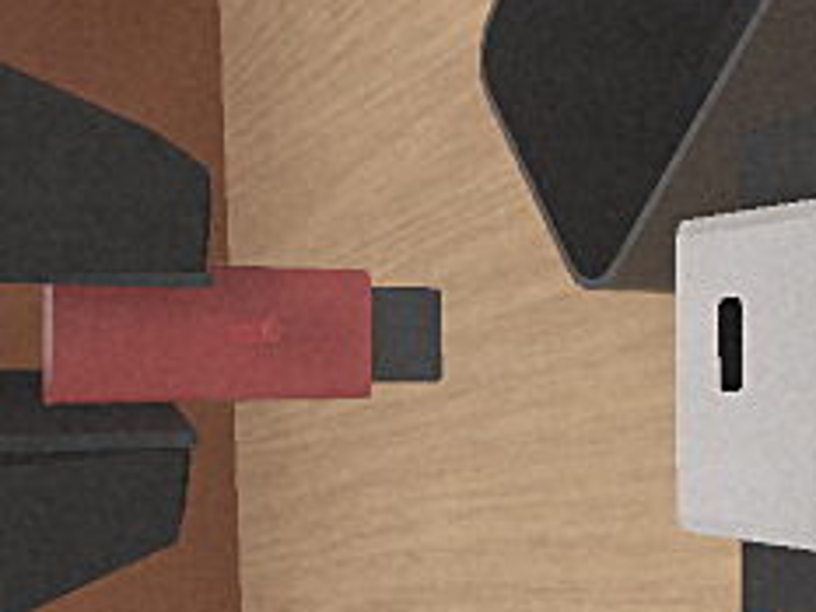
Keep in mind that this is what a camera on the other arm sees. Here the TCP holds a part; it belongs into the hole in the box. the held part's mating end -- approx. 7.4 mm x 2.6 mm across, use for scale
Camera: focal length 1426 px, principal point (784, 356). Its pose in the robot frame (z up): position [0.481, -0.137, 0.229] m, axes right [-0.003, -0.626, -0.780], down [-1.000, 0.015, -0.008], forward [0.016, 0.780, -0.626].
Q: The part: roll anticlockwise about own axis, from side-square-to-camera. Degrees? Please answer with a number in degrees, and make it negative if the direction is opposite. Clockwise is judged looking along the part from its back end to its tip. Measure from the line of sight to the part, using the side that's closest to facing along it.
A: +1.7

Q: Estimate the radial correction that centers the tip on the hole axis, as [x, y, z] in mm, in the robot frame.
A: [-0.6, -2.3, 0.1]

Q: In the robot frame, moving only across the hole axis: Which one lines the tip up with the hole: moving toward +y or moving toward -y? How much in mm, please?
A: -y, 2 mm

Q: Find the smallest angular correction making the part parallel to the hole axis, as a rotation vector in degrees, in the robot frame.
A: [0, 0, 0]

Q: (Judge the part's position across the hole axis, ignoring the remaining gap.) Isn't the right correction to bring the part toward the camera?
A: Yes

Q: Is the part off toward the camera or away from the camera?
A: away from the camera

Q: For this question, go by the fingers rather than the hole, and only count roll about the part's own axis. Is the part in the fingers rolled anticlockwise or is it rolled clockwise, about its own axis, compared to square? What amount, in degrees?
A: Anticlockwise, 17.6°

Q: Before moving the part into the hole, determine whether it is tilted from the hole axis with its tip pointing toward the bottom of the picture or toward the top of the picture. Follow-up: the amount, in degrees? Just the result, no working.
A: Up, 0.2°

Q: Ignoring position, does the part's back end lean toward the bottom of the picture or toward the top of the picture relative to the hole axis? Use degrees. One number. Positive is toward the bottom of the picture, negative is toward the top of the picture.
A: +0.2
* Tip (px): (435, 335)
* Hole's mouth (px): (730, 344)
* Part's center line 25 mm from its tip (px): (88, 332)
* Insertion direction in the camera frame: [0.80, 0.00, 0.60]
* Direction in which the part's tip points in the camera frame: [0.80, 0.00, 0.60]
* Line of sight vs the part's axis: 66.8°
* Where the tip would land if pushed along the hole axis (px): (715, 338)
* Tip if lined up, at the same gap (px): (447, 342)
